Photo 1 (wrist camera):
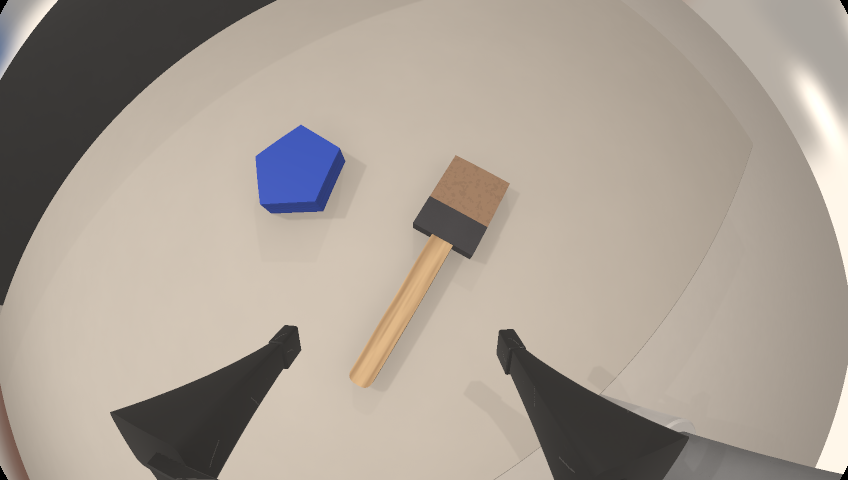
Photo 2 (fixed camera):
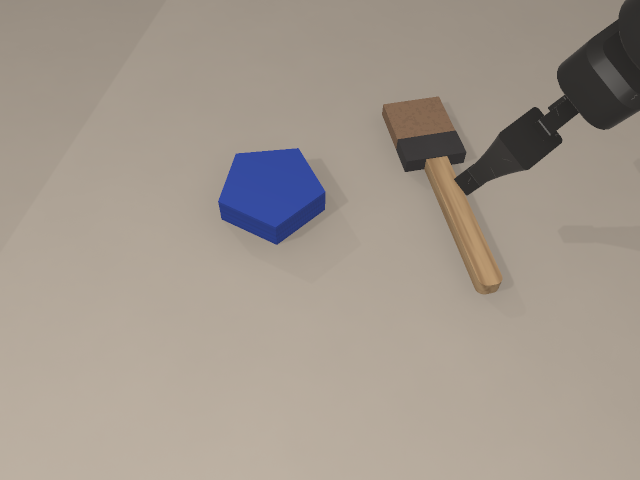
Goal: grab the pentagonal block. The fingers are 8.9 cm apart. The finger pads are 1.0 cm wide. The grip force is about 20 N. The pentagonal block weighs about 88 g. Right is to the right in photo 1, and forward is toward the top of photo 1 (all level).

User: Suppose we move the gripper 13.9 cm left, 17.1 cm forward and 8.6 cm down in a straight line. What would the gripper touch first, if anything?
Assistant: The pentagonal block
